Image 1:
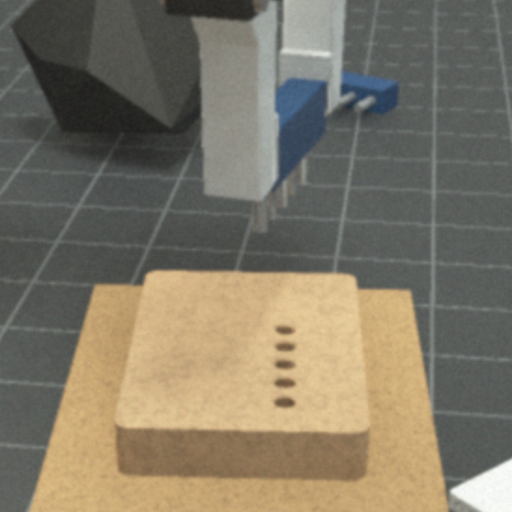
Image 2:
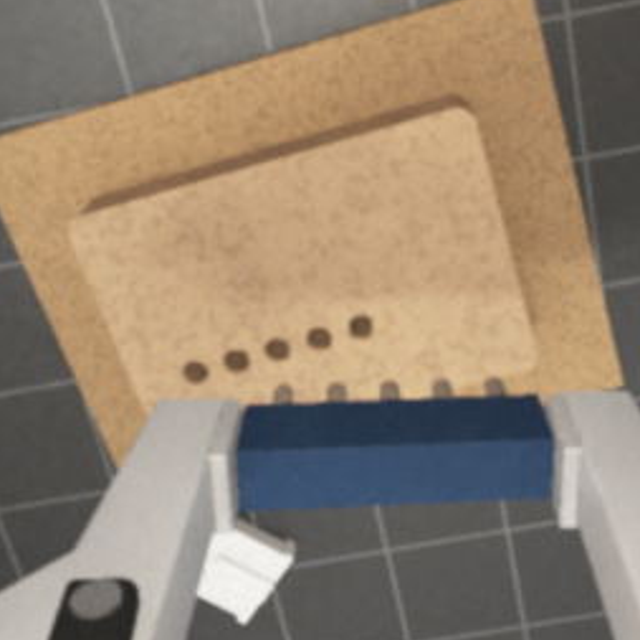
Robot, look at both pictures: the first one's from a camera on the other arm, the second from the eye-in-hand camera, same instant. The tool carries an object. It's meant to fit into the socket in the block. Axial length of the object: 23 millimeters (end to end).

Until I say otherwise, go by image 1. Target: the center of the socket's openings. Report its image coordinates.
(285, 363)

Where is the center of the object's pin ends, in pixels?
(280, 205)

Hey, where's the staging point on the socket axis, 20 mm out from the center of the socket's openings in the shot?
(287, 279)

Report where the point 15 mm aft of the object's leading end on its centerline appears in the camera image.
(282, 138)

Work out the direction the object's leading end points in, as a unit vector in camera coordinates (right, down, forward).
[0.00, 0.88, 0.48]

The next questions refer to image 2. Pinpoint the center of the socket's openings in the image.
(277, 351)

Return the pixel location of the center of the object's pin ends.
(389, 389)

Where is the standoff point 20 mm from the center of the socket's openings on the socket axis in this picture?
(264, 408)

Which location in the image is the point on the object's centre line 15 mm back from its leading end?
(394, 443)

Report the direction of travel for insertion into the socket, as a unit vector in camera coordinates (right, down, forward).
[-0.02, -0.33, 0.94]

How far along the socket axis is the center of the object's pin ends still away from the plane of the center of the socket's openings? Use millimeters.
27.8 mm

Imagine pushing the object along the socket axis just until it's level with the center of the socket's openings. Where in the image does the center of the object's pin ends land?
(388, 311)

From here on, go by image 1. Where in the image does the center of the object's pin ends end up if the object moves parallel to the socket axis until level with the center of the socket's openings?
(278, 317)

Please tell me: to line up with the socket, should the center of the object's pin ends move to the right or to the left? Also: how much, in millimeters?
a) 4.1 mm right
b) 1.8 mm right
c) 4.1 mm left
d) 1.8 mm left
b

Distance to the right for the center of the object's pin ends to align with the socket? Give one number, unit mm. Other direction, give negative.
1.8

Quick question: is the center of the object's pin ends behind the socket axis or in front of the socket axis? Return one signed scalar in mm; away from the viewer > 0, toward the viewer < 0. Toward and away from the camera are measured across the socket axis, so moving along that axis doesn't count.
21.6

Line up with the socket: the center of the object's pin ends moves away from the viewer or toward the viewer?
toward

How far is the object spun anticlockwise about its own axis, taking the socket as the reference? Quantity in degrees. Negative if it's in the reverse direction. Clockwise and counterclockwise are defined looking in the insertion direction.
-15.6

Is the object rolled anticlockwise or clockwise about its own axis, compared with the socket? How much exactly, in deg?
15.6° clockwise

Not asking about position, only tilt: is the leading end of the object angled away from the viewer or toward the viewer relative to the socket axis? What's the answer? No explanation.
toward

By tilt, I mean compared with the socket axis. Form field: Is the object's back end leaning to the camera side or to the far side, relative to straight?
The back end leans 2.2° to the far side.
